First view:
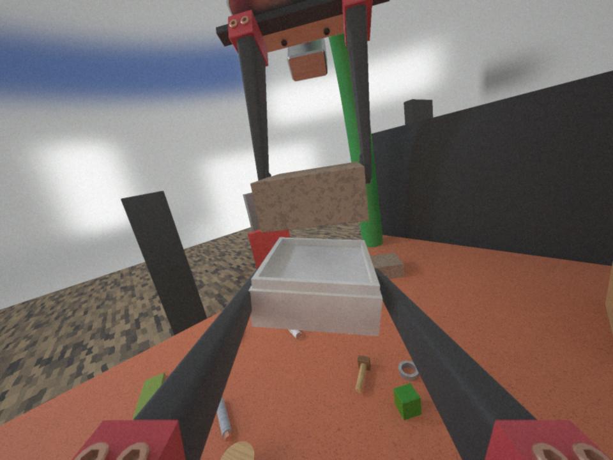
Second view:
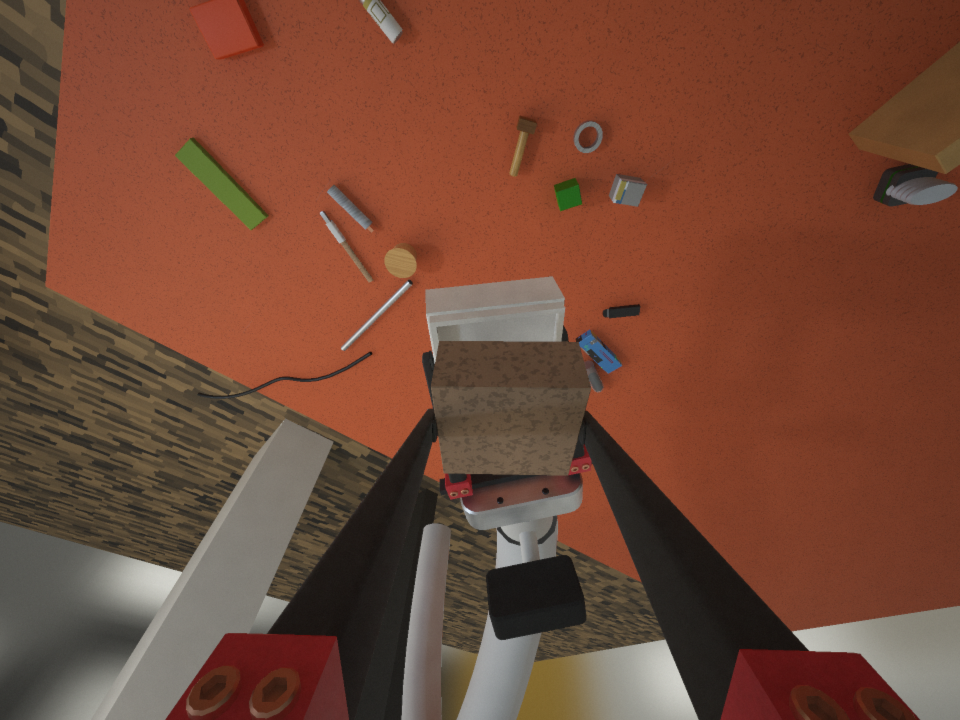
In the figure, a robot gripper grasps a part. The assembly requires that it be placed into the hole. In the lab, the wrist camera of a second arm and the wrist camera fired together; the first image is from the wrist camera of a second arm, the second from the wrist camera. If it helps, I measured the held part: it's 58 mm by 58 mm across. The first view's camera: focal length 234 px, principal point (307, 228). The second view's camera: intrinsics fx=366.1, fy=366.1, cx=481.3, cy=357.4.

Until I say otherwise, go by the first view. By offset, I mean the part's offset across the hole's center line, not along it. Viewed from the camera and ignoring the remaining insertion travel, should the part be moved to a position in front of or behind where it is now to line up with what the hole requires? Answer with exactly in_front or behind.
in_front
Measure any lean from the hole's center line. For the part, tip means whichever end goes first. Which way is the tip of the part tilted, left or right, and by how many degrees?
Right, 9 degrees
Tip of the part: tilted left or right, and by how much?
Right by 9°
